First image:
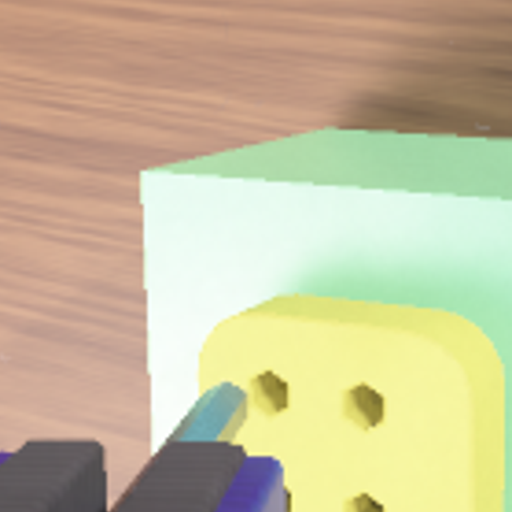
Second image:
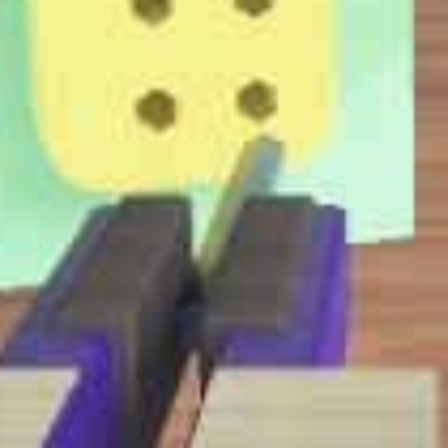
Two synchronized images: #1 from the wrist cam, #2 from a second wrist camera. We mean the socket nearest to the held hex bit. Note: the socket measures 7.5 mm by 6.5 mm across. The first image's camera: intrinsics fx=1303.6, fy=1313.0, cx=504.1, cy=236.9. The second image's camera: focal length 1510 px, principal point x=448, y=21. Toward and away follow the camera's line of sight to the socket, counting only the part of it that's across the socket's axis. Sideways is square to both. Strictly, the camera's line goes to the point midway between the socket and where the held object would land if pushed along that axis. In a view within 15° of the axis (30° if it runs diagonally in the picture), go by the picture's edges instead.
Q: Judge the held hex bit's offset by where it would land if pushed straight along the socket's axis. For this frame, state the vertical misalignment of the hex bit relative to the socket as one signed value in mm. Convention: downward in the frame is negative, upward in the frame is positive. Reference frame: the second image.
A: -3.9 mm

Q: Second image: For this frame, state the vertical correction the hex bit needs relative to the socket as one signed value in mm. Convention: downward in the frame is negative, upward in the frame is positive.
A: +3.9 mm

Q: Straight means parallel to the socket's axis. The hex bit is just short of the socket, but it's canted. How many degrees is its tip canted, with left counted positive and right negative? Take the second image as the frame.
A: -21°

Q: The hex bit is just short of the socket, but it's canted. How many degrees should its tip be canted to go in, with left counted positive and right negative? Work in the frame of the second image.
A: +21°

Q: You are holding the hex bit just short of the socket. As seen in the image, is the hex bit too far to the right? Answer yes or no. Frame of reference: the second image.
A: No

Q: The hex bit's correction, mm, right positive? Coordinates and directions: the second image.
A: 2.8 mm
